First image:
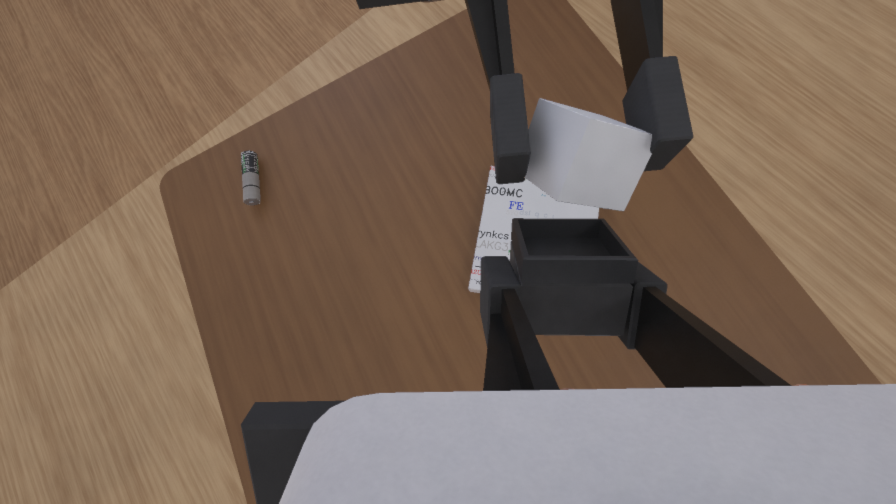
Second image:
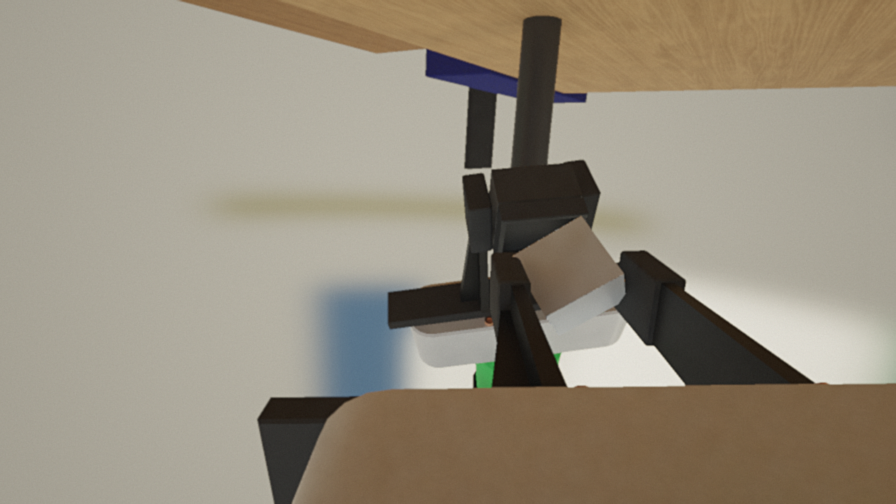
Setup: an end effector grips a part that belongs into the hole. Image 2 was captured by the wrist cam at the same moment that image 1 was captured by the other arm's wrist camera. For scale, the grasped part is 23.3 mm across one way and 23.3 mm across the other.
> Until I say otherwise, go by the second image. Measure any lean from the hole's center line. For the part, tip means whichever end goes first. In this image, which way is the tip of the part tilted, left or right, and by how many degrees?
Left, 15 degrees
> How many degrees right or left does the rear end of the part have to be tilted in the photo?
15° left.
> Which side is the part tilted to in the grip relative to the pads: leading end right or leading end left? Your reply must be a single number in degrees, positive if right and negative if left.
-21
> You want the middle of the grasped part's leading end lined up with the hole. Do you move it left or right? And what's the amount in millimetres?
Left, 3.5 mm
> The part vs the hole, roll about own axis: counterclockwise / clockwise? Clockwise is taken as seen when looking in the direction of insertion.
Counterclockwise
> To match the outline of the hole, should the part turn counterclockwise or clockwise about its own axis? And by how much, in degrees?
Clockwise, 23°
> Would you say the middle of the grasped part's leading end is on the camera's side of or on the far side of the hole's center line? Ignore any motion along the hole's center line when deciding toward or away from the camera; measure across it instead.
Camera's side
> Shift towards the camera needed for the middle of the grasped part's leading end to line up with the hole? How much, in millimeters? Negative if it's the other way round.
-8.9
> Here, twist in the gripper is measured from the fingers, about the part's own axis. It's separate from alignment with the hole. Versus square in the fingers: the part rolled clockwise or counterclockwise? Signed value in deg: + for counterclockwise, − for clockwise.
23
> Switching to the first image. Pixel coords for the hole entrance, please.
(568, 235)
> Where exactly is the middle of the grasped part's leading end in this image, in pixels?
(566, 190)
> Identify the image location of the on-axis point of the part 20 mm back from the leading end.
(595, 120)
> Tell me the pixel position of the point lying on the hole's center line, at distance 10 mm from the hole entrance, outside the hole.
(572, 201)
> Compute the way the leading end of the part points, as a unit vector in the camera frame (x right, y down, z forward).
[-0.27, 0.87, 0.42]
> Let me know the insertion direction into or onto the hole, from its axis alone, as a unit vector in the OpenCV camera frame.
[0.01, 0.90, 0.43]
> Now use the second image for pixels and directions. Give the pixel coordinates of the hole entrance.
(538, 242)
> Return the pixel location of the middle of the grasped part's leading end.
(552, 251)
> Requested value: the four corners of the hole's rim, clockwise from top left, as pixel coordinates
(506, 224), (583, 217), (566, 258), (500, 264)
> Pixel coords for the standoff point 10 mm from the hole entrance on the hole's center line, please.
(545, 267)
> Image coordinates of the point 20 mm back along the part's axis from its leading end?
(586, 304)
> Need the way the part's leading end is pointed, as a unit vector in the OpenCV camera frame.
[-0.37, -0.77, 0.52]
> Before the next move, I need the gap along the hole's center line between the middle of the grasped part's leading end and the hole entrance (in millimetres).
10.2 mm
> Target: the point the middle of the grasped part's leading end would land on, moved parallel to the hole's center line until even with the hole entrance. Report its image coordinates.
(545, 226)
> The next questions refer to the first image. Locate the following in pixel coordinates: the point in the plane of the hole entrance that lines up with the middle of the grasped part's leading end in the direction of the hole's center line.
(563, 223)
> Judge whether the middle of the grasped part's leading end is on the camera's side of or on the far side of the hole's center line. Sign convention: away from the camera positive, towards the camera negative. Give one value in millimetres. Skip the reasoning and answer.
9.4
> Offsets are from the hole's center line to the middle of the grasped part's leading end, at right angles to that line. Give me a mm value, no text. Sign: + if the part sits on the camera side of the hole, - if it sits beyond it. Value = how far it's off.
-9.4
